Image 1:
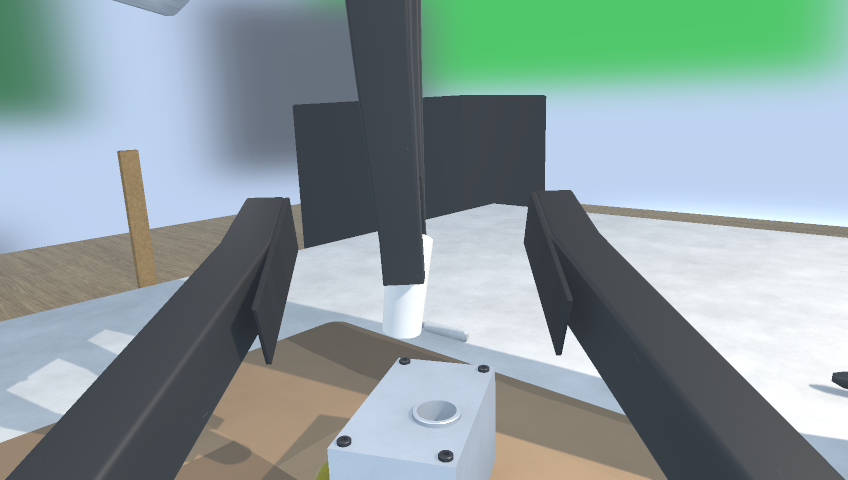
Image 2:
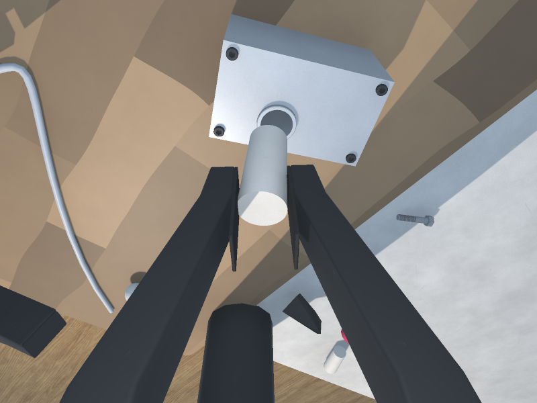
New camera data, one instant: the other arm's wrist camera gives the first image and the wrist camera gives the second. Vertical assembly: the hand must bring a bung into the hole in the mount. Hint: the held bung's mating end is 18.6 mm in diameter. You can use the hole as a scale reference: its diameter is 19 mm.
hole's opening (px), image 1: x=436, y=410
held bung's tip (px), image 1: x=401, y=329
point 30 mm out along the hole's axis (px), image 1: x=434, y=351
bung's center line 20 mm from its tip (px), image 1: x=405, y=288
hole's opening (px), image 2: x=276, y=125
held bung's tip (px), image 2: x=268, y=140
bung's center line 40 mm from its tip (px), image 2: x=262, y=203
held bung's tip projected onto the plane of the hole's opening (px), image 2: x=267, y=101
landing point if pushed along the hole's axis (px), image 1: x=405, y=416
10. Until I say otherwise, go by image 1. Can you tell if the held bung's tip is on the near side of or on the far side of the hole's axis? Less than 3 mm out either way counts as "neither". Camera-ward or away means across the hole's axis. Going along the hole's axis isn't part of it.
near side
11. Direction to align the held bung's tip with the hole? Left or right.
right
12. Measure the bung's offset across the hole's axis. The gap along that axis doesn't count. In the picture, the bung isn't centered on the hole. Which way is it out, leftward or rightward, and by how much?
Leftward, 14.7 mm
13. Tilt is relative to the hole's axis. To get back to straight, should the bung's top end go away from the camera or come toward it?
Away
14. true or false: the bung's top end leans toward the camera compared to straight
true
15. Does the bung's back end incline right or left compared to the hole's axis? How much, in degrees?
right, 7.2 degrees
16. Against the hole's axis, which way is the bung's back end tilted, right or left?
right
